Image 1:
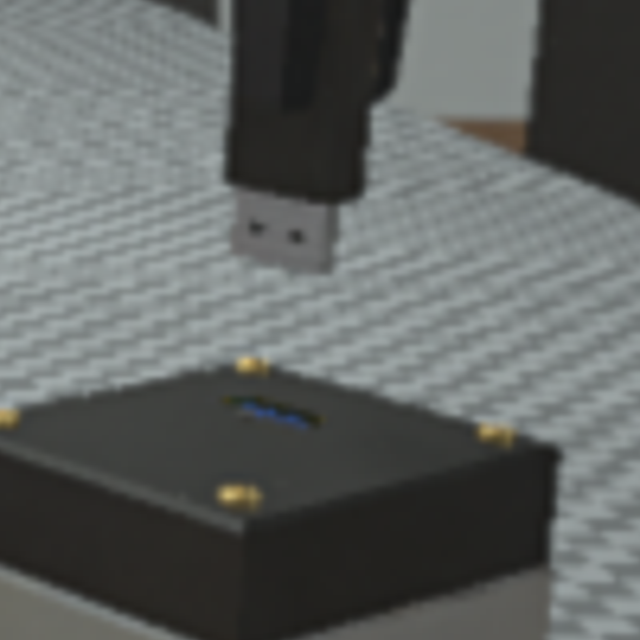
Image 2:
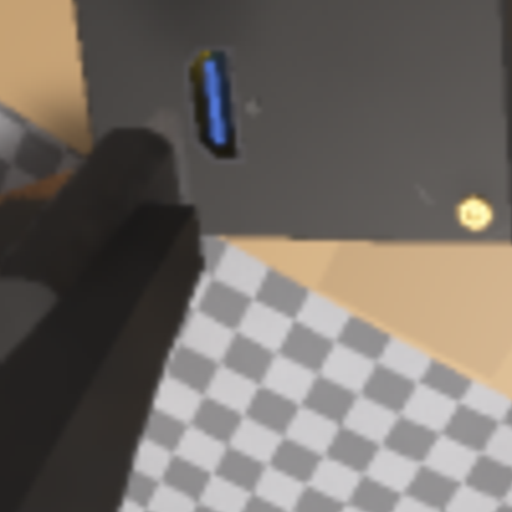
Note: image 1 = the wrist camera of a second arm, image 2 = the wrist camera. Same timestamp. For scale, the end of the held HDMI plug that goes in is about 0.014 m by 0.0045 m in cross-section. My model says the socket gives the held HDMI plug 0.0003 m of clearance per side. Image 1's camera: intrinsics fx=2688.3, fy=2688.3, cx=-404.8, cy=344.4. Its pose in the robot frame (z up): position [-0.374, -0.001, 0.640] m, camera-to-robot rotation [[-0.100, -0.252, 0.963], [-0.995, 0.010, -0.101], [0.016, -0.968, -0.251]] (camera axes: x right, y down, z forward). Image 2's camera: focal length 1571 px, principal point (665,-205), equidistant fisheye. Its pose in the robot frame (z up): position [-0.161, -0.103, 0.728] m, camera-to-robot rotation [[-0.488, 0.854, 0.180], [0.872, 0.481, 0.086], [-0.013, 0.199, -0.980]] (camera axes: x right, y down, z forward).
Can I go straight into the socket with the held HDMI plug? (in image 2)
Yes. It's lined up and straight, so guide it straight in.
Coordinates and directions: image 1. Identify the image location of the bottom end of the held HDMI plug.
(286,264)
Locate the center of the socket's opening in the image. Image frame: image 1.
(274,409)
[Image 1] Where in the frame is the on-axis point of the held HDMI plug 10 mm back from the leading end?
(292,183)
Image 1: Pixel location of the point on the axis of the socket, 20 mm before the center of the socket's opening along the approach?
(287,251)
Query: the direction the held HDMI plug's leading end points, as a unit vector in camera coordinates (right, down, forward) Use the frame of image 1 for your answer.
[-0.01, 0.97, 0.25]
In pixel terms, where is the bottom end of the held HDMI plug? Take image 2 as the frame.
(169,164)
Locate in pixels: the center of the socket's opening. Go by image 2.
(212,105)
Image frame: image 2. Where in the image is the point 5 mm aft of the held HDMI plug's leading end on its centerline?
(156,183)
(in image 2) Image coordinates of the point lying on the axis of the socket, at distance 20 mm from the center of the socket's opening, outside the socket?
(165,170)
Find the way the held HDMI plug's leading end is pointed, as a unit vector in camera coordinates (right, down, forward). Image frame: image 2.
[0.01, -0.20, 0.98]
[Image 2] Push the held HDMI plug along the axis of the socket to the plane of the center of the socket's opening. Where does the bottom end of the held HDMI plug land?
(212,105)
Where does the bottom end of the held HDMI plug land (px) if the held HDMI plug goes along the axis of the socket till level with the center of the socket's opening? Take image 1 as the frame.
(274,409)
